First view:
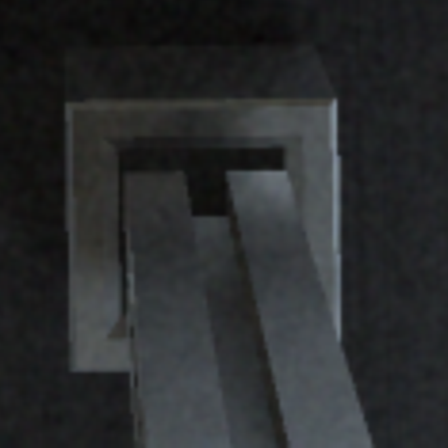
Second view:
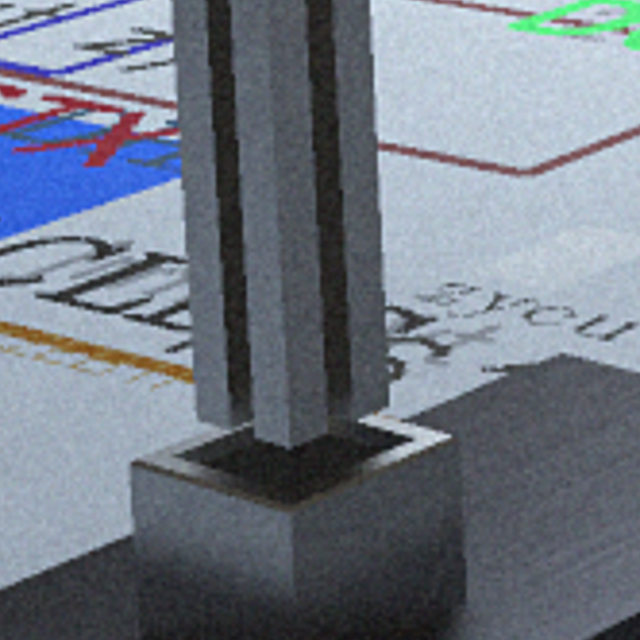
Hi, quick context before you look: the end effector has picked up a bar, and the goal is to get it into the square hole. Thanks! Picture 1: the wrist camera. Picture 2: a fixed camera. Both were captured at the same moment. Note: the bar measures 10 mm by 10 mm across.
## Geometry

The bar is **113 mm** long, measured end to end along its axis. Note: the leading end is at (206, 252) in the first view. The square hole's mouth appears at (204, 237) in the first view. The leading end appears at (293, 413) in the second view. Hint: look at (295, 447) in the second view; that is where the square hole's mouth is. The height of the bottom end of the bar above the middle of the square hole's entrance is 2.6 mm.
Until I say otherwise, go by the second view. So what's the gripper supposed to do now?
It's lined up and straight, so slide it straight in.
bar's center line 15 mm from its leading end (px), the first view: (224, 348)
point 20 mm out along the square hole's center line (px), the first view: (227, 365)
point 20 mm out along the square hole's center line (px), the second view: (281, 188)
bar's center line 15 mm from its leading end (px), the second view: (283, 219)
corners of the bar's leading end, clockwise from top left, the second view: (196, 420), (296, 380), (390, 406), (290, 448)
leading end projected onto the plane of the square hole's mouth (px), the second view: (295, 447)
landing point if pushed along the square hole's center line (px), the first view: (204, 237)

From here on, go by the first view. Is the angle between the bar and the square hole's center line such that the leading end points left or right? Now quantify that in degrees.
0°

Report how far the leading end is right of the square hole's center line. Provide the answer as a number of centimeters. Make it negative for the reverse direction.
0.0
